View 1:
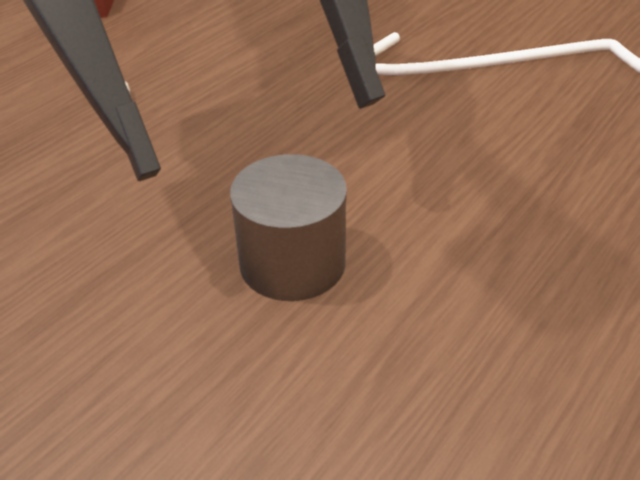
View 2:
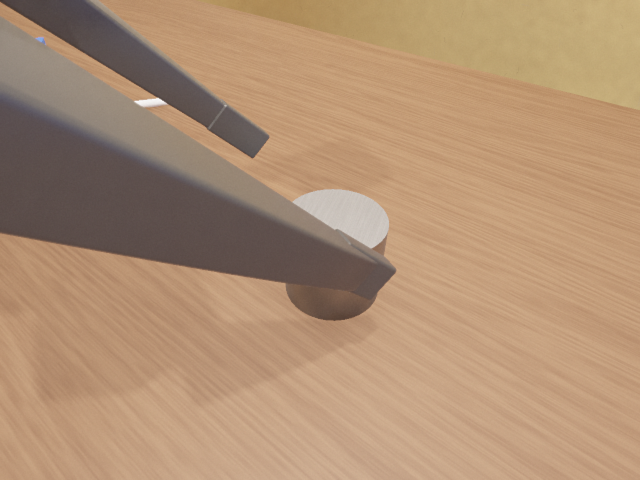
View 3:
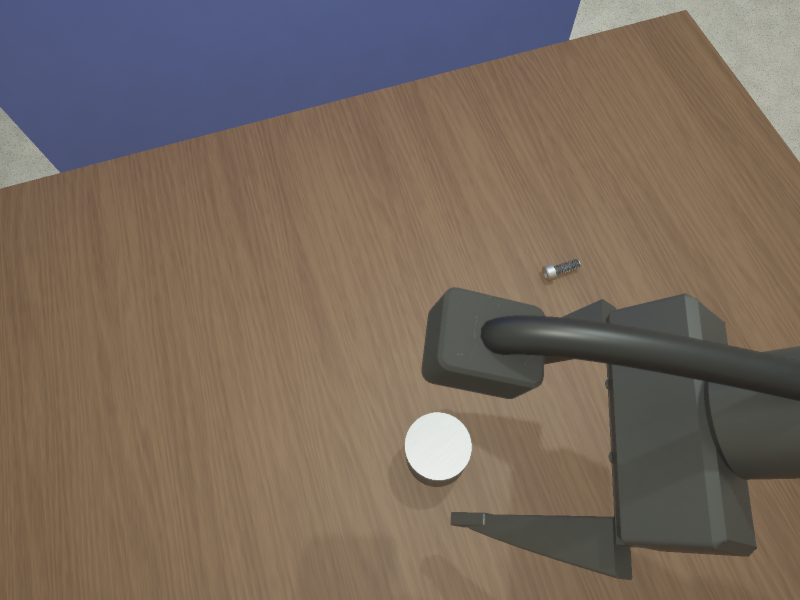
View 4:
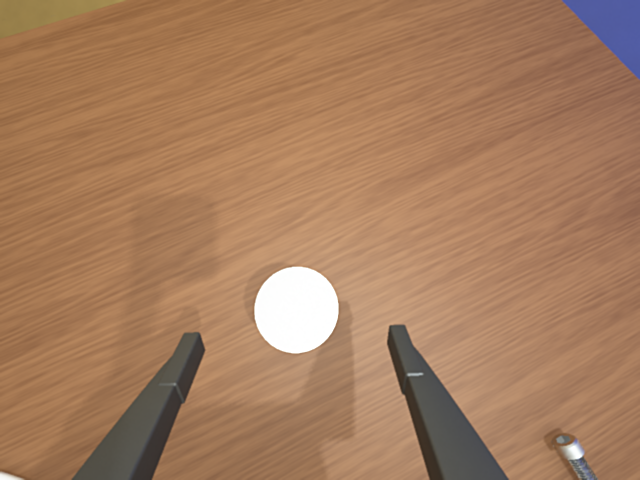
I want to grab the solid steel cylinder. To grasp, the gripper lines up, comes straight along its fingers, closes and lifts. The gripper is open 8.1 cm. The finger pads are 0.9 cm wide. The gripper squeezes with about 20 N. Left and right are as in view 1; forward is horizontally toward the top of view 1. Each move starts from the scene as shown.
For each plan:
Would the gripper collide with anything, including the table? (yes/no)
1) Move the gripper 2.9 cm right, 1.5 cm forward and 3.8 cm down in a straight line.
yes
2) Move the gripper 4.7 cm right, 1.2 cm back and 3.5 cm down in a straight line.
yes
